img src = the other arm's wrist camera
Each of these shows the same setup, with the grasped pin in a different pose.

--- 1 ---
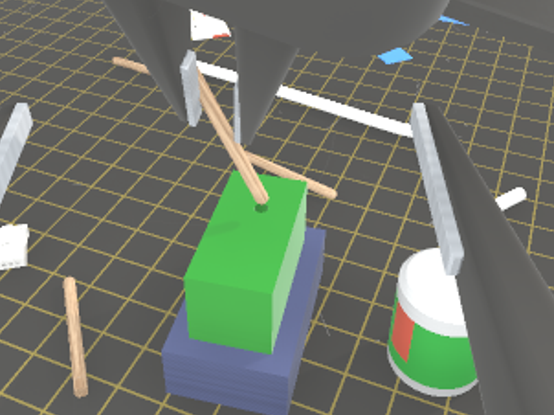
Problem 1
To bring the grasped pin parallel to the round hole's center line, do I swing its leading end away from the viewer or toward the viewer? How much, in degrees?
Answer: 2° away

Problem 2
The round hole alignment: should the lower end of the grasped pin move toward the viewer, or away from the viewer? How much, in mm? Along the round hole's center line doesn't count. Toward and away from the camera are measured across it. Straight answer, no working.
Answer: 4.0 mm away

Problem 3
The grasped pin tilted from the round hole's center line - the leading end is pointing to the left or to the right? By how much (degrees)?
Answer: 24° right

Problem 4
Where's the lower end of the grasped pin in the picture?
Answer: (264, 202)

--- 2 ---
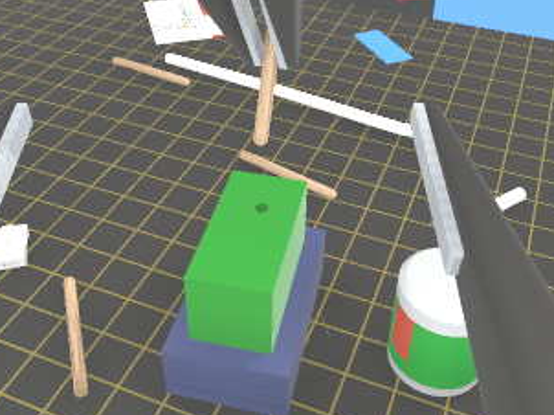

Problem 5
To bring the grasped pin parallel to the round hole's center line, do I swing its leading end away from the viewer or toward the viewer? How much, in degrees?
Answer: 0°

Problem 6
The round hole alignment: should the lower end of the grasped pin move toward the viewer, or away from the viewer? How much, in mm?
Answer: 1.9 mm away

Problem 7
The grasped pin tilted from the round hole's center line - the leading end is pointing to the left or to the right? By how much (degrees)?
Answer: 6° left

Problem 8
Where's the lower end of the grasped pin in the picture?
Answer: (259, 144)

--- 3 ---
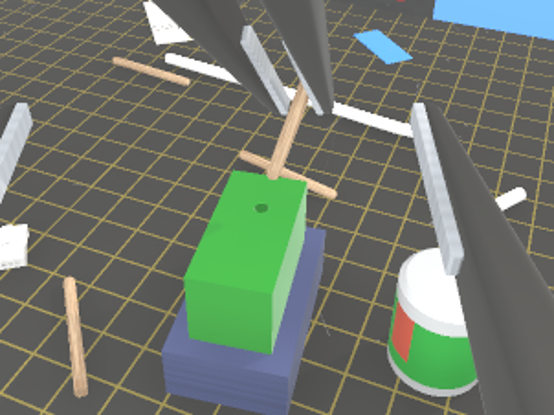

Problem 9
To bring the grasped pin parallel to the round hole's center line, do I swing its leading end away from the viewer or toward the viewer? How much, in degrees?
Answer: 5° toward

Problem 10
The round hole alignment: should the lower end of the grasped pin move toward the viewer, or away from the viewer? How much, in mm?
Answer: 0.2 mm toward

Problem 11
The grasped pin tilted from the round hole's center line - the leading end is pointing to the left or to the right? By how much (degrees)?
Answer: 15° left

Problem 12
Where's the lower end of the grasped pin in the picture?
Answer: (271, 178)

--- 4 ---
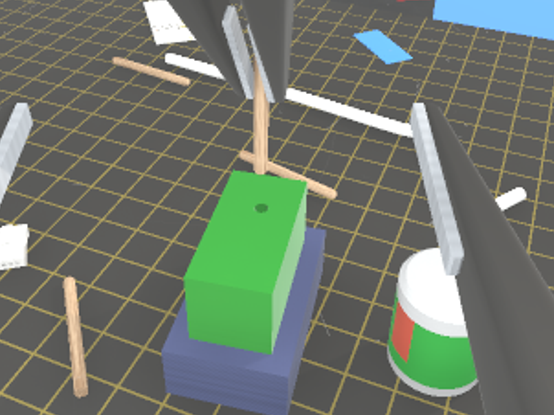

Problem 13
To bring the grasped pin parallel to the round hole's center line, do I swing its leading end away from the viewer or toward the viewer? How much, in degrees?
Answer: 0°

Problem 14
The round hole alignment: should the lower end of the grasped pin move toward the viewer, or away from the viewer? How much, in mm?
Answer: 1.3 mm away

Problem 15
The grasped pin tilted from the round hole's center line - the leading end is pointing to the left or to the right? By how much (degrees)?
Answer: 0°

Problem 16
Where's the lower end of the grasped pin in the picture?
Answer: (260, 173)

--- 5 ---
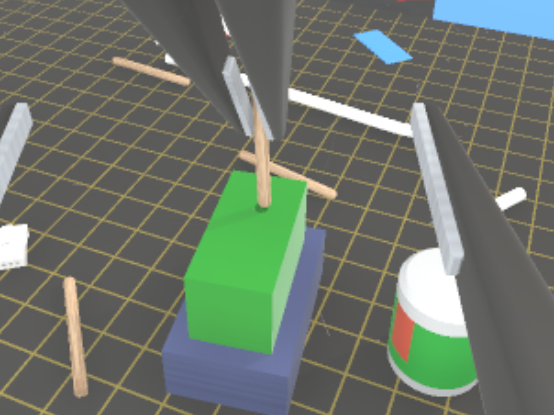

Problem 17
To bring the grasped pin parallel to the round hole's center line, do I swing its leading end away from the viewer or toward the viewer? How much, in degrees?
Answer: 1° away

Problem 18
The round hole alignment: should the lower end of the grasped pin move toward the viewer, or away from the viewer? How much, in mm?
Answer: 0.3 mm away

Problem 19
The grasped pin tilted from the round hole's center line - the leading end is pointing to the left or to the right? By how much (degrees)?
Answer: 2° right

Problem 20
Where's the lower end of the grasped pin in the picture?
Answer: (264, 205)

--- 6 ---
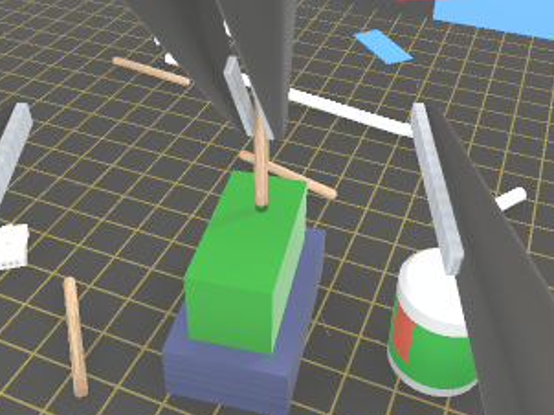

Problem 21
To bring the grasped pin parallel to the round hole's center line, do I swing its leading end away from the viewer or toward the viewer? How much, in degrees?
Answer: 0°

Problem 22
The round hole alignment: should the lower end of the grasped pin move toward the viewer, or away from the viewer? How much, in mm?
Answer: 0.0 mm

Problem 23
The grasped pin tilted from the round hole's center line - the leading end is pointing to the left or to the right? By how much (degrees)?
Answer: 0°

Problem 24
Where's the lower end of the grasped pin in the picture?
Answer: (261, 204)

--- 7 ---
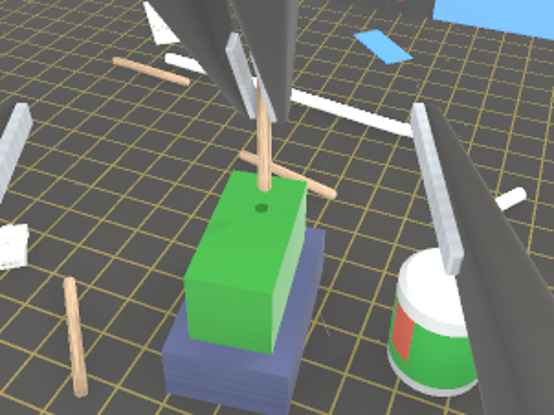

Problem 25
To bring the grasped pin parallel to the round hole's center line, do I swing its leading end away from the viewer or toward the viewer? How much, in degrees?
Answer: 0°

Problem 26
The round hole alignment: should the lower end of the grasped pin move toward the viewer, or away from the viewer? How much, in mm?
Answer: 1.6 mm away

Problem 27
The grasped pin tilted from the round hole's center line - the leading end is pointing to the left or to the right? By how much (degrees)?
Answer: 0°

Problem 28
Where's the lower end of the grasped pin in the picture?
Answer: (264, 190)
